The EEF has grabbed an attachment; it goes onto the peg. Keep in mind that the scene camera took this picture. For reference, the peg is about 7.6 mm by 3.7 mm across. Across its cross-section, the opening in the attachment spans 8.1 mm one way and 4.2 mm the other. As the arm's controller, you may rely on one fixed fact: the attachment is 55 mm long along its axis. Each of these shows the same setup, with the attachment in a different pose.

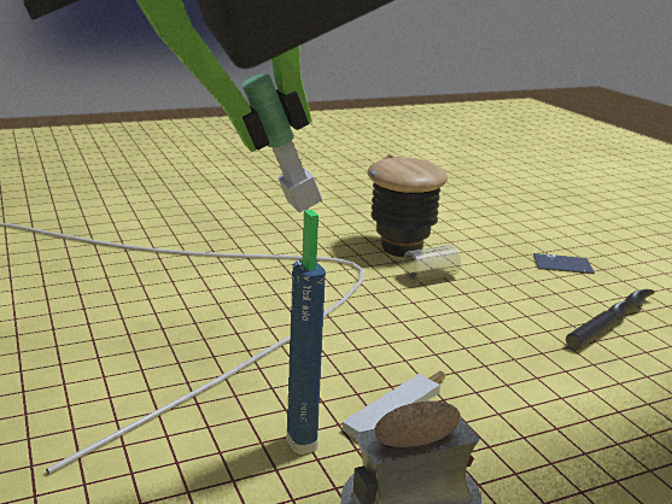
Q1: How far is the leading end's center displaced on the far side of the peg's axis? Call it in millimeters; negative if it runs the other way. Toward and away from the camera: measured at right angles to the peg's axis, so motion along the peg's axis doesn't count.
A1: -2.7
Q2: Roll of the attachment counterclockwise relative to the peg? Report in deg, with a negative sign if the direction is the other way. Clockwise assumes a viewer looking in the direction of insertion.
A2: -2
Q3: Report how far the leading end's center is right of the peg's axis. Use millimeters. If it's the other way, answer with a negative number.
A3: -2.8
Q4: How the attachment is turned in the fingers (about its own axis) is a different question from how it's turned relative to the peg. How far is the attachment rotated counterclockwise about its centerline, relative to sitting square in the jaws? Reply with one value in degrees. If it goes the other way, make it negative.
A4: 0
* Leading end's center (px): (304, 200)

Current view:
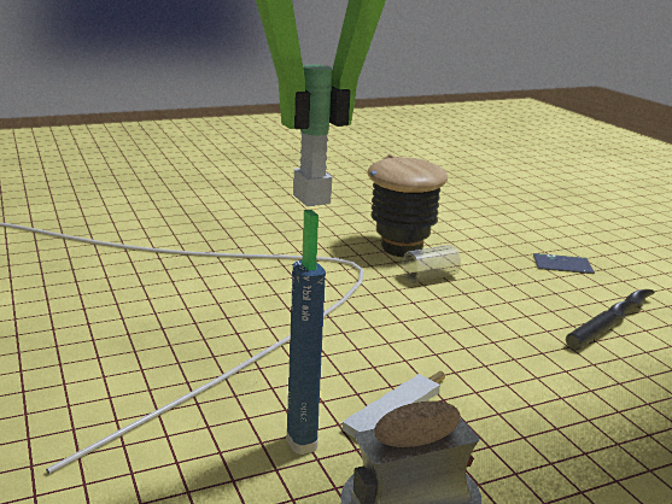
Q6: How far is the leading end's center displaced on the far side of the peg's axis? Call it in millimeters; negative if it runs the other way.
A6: 0.0
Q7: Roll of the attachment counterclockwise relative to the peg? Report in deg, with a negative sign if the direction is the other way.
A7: 0
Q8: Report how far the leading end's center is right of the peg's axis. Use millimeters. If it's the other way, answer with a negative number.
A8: 0.0
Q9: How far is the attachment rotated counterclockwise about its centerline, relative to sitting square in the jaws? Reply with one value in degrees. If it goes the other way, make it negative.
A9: 0
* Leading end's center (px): (311, 199)

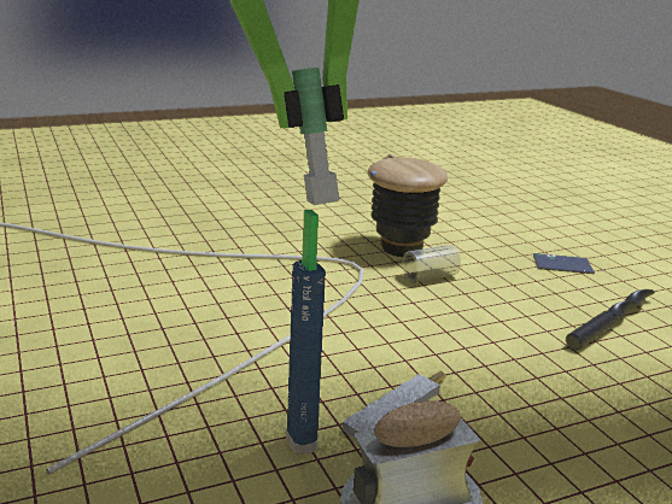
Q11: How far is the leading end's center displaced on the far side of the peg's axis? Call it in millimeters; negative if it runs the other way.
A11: 2.3
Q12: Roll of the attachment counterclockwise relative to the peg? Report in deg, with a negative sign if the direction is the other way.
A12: -12
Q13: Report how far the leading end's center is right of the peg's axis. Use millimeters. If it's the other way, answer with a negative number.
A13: 4.8
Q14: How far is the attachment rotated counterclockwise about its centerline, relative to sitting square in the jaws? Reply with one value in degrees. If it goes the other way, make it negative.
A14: -2
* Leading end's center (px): (323, 201)
